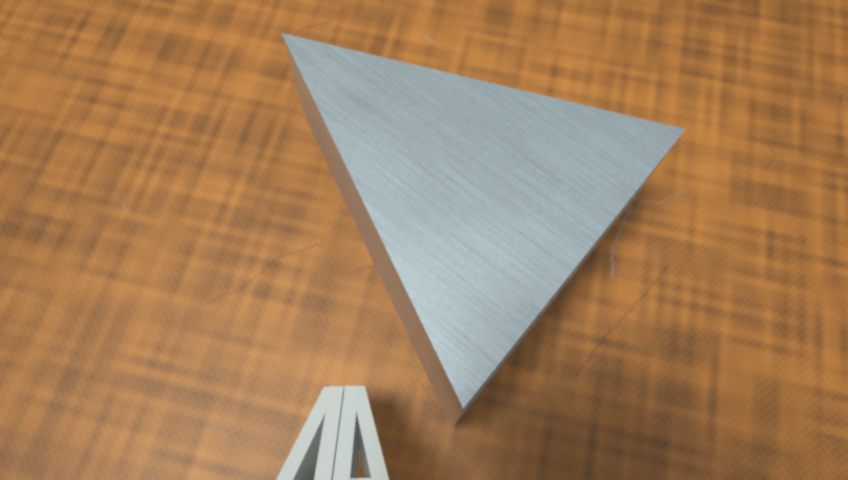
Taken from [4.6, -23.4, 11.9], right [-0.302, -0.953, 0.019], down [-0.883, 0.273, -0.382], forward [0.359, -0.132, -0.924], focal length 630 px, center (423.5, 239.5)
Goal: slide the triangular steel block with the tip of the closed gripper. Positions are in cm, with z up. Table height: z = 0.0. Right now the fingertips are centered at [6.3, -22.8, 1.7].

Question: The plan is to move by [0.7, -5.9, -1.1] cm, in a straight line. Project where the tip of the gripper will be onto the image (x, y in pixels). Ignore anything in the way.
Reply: [641, 279]

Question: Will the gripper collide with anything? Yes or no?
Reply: Yes
